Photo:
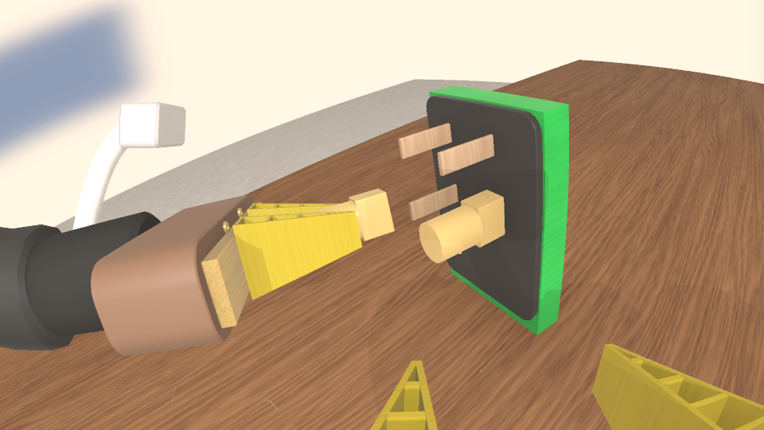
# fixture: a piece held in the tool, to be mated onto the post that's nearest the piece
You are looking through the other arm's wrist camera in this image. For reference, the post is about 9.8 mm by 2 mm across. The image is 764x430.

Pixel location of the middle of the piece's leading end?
x=386, y=209
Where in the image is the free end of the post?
x=411, y=212
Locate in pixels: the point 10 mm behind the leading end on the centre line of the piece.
x=366, y=215
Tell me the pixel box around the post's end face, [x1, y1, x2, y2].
[408, 202, 413, 221]
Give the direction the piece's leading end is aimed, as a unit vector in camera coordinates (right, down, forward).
[0.92, -0.29, 0.26]
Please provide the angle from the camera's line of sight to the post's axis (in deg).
65.1
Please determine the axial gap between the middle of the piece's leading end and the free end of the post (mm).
10.8
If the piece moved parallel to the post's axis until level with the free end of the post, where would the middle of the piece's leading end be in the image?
x=405, y=201
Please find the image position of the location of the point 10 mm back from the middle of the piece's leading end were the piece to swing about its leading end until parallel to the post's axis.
x=367, y=216
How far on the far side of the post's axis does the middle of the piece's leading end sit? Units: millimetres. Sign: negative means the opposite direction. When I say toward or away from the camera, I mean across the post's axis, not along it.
1.3
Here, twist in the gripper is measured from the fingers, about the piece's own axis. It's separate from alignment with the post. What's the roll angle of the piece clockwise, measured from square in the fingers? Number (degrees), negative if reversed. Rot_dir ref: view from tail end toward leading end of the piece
4.1
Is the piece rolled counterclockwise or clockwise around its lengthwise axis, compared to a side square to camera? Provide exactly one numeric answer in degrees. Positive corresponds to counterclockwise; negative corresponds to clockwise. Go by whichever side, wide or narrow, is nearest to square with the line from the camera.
-16.7
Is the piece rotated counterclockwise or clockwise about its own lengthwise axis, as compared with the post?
counterclockwise
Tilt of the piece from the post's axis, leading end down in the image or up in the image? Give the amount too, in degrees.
4.4° down
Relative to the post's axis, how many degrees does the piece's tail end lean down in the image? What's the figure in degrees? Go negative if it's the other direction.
-4.4
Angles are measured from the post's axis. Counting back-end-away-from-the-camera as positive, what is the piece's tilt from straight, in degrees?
5.5 degrees
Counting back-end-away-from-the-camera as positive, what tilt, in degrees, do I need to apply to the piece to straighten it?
-5.5 degrees
